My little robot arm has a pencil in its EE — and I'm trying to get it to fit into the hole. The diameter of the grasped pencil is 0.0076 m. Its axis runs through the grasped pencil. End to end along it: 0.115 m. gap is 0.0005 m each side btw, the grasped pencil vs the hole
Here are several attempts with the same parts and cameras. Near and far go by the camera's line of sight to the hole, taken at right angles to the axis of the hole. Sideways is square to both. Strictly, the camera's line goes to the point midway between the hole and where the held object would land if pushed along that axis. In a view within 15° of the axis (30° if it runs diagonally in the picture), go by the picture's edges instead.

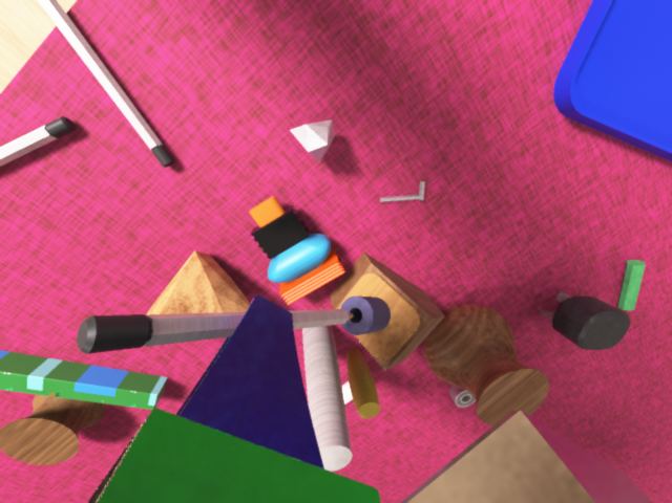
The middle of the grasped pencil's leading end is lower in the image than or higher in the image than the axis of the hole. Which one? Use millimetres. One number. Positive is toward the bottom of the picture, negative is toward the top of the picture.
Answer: 0.0

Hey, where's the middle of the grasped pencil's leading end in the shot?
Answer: (353, 315)

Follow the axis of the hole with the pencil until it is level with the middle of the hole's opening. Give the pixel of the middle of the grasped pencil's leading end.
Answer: (355, 315)

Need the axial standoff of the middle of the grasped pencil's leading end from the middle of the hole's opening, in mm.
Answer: 2.0

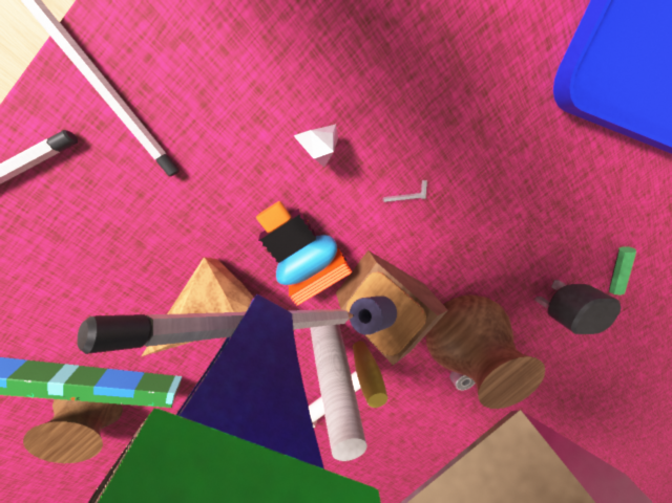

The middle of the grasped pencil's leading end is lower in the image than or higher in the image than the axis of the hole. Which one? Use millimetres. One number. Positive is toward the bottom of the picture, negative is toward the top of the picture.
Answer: -1.8

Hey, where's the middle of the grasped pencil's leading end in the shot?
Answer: (353, 315)

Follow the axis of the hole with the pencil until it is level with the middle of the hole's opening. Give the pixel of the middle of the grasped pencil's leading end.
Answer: (362, 313)

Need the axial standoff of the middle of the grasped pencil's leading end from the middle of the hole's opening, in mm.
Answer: 11.4

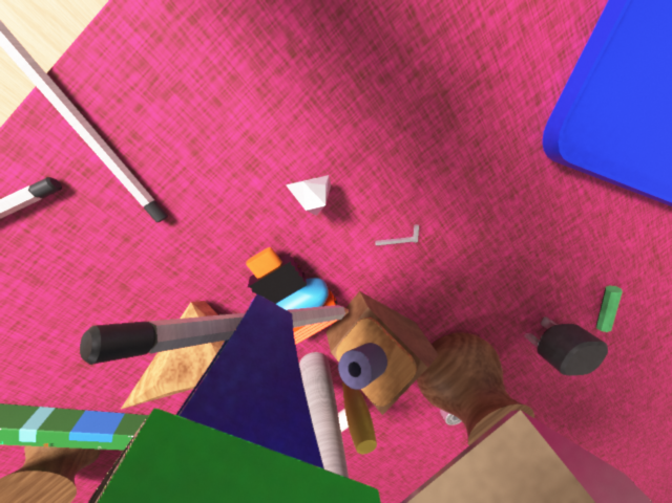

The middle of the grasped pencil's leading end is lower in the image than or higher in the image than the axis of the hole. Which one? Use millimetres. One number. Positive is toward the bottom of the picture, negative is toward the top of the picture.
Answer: -31.1

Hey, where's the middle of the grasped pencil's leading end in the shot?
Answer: (349, 310)

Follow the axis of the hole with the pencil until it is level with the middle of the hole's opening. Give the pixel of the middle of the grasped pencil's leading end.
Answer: (356, 309)

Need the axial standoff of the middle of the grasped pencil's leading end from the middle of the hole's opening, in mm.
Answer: 9.2

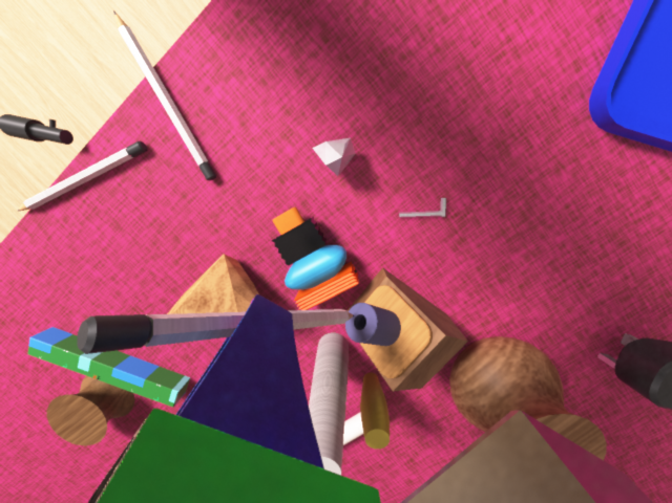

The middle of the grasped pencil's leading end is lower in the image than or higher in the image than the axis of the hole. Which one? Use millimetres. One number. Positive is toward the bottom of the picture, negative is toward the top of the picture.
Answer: -2.7

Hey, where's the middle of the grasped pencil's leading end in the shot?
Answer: (353, 315)

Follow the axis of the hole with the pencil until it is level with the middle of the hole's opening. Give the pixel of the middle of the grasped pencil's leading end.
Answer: (355, 315)

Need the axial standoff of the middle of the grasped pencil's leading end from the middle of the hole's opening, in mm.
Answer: 1.7

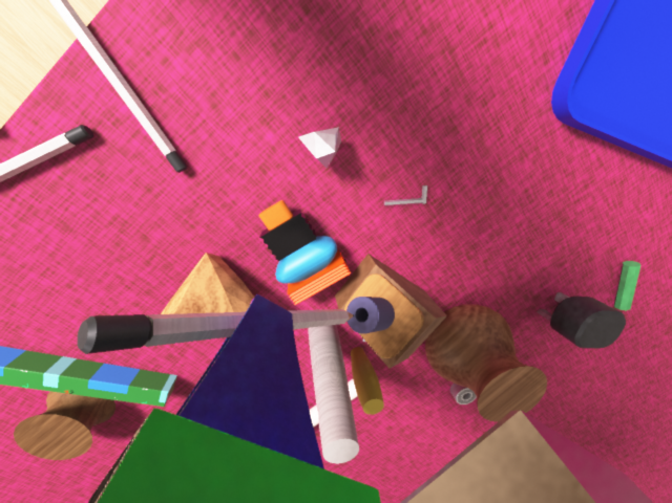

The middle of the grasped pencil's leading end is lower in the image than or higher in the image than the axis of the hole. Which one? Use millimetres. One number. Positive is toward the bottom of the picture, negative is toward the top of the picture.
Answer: 0.0

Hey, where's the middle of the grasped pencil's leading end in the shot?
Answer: (353, 315)

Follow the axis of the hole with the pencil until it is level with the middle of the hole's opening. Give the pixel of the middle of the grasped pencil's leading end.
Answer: (361, 314)

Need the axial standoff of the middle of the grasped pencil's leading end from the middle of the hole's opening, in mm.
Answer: 10.0
